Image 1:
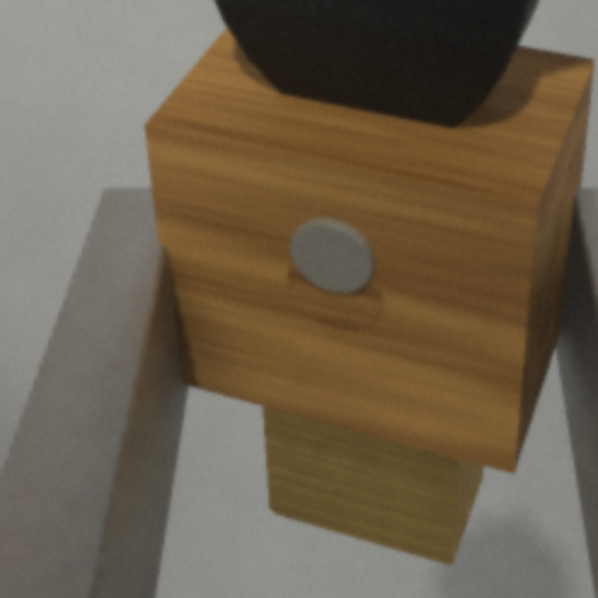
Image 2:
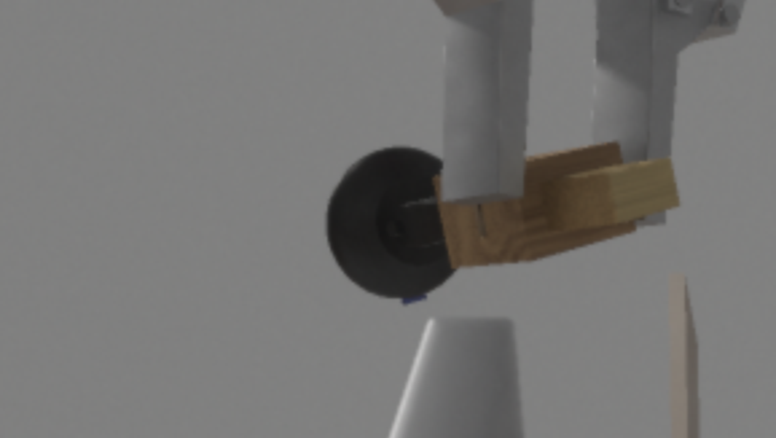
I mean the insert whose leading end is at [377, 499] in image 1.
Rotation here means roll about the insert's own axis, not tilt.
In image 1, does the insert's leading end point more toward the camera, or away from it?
Away

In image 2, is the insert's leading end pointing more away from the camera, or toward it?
Toward

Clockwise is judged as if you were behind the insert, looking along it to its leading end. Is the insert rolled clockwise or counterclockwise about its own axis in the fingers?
Clockwise

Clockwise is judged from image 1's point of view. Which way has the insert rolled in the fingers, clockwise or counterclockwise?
Clockwise
